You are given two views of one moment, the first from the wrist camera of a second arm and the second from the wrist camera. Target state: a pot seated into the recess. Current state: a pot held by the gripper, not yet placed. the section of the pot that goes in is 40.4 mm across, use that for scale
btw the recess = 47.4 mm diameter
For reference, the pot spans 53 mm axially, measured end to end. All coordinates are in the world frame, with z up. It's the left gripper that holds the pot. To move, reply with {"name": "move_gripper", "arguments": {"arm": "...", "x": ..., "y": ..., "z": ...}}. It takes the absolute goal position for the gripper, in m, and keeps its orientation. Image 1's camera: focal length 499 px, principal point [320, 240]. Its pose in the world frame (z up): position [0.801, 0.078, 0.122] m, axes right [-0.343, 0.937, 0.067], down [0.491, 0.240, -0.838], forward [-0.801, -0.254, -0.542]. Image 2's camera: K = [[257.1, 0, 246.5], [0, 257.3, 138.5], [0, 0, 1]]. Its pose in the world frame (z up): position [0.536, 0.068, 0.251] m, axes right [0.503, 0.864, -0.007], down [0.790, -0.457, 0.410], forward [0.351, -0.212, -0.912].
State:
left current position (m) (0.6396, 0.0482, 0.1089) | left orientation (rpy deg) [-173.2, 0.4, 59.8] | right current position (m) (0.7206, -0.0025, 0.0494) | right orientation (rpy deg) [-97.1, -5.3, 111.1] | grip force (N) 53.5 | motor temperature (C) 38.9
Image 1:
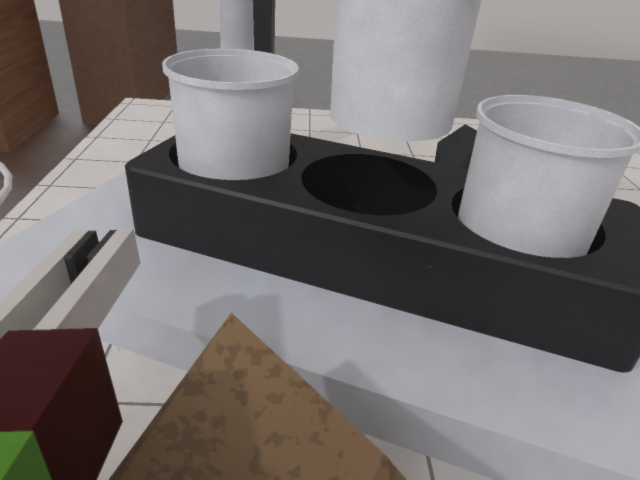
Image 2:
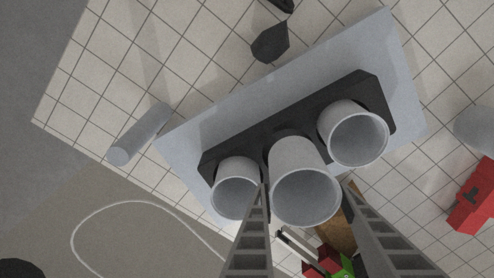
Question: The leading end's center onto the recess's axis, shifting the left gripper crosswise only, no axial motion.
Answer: {"name": "move_gripper", "arguments": {"arm": "left", "x": 0.6450, "y": 0.0448, "z": 0.1089}}
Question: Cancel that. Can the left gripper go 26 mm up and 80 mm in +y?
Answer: {"name": "move_gripper", "arguments": {"arm": "left", "x": 0.6396, "y": 0.1282, "z": 0.1349}}
